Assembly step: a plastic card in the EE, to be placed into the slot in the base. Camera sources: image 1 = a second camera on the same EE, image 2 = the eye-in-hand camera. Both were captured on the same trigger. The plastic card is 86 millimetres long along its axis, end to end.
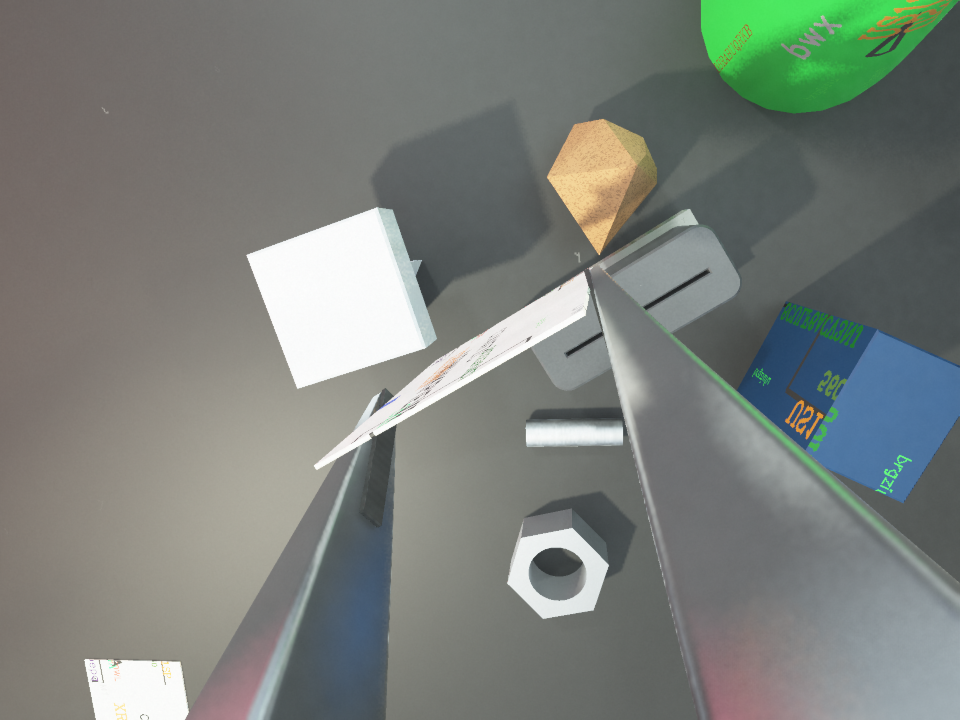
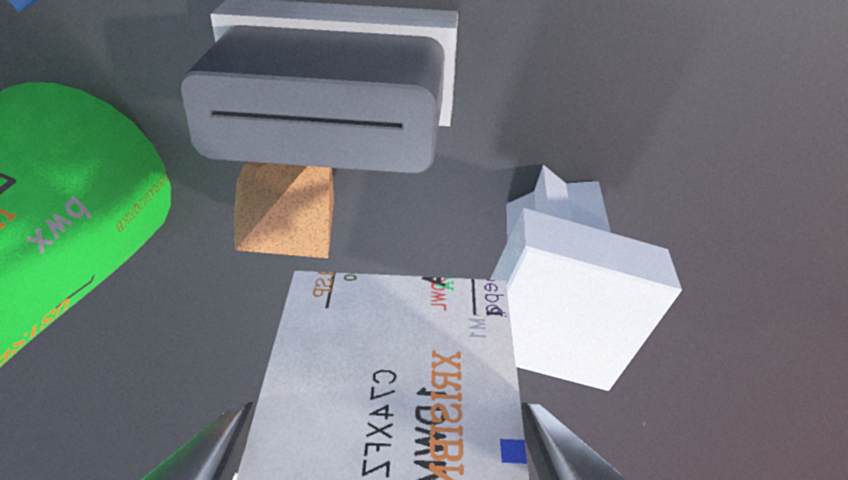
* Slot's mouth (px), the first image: [636, 313]
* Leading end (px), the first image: [512, 316]
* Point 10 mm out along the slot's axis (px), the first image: [639, 317]
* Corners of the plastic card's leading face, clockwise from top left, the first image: [439, 358], [588, 269], [590, 272], [441, 360]
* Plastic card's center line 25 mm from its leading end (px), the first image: [498, 331]
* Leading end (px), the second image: [400, 276]
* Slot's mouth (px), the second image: [305, 119]
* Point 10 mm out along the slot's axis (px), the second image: [296, 137]
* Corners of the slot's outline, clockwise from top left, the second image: [212, 111], [398, 124], [398, 128], [213, 115]
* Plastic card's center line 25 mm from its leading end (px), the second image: [394, 349]
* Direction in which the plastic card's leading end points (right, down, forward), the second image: [0.02, -0.61, 0.79]
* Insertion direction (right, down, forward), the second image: [0.09, -0.61, 0.79]
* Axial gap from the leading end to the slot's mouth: 36.2 mm
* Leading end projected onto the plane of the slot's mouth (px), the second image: [414, 198]
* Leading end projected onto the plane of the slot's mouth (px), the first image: [520, 303]
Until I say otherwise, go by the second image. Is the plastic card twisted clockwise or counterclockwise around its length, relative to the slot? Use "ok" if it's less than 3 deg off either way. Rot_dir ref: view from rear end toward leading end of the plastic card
ok
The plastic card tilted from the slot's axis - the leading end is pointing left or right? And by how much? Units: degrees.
4 deg left
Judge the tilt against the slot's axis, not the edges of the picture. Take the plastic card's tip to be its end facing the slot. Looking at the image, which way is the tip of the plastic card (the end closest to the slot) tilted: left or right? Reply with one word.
left
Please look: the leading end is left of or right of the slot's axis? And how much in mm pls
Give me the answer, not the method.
36.9 mm right
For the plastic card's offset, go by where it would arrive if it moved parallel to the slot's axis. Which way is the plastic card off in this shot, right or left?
It's off to the right.
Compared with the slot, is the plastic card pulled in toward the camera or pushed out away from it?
Pushed out
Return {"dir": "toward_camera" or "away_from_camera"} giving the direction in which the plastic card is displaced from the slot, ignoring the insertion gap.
{"dir": "away_from_camera"}
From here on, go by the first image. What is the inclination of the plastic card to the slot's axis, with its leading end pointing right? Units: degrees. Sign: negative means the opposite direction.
3
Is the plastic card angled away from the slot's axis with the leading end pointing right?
Yes
